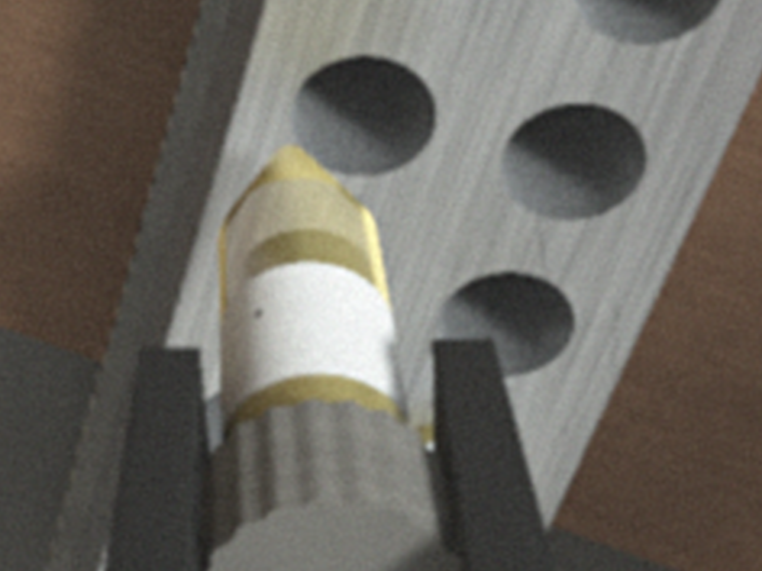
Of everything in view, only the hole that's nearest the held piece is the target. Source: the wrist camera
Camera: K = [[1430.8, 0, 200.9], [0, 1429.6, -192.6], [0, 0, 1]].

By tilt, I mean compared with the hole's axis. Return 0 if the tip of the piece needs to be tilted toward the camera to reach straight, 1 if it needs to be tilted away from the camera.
0
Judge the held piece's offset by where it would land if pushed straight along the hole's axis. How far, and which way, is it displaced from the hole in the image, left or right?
9.5 mm left
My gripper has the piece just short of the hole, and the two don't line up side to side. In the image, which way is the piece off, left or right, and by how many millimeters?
Left, 9.5 mm
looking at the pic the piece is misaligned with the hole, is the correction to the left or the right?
to the right
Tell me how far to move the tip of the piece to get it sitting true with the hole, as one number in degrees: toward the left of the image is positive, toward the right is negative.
-2°
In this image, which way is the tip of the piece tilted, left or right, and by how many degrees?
Left, 2 degrees
